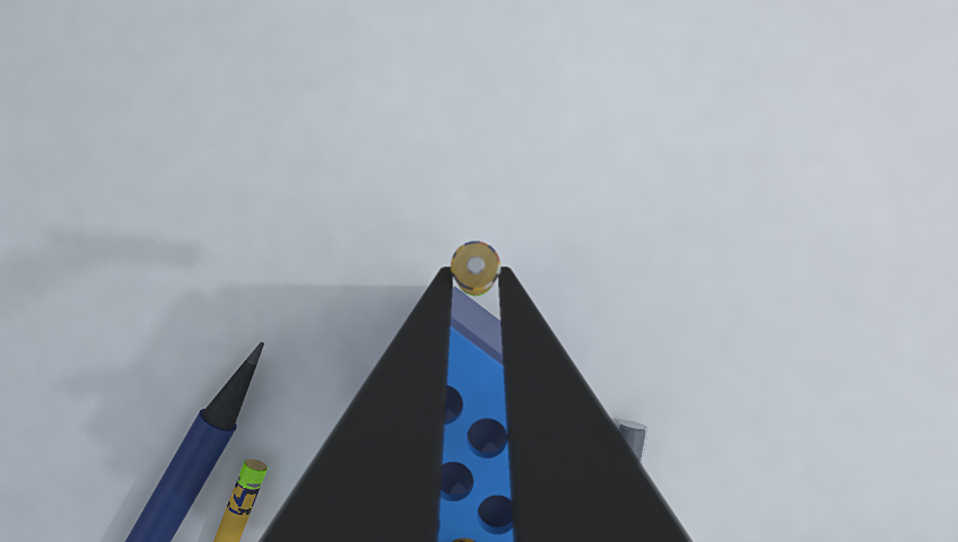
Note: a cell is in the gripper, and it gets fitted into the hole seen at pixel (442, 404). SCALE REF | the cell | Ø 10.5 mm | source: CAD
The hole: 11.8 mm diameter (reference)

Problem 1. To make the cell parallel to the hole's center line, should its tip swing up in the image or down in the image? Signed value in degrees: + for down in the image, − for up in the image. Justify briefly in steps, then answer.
Tip at (475, 277)
30 mm back along its center line: (475, 269)
If it were straight, that would be at (473, 285)
The difference has a component of 15.7 px up in the image
At about 4.32 px/mm, that's 15.7 / 4.32 = 3.6 mm
Its rear end leans asin(3.6 / 30) = 7° that way, so its tip points down in the image
Final answer: -7

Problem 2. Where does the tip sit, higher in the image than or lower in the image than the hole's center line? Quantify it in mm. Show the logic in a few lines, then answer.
Tip at (475, 277), hole at (442, 404)
Gap along the axis ≈ 6.9 mm
Pushed straight in, it lands at (475, 275)
Its miss has a component of 129.2 px up in the image
Scale that way ≈ 3.46 px/mm
Offset = 129.2 / 3.46 = 37.3 mm
Final answer: higher, 37.3 mm

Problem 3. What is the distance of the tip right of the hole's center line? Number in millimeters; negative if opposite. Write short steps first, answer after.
Tip at (475, 277), hole at (442, 404)
Gap along the axis ≈ 6.9 mm
Pushed straight in, it lands at (475, 275)
Its miss has a component of 33.4 px right
Scale that way ≈ 3.49 px/mm
Offset = 33.4 / 3.49 = 9.6 mm
Final answer: 9.6

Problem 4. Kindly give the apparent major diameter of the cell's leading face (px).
37 px

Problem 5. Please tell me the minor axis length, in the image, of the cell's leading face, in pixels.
36 px

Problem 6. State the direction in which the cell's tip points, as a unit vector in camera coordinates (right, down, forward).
[0.00, 0.07, 1.00]
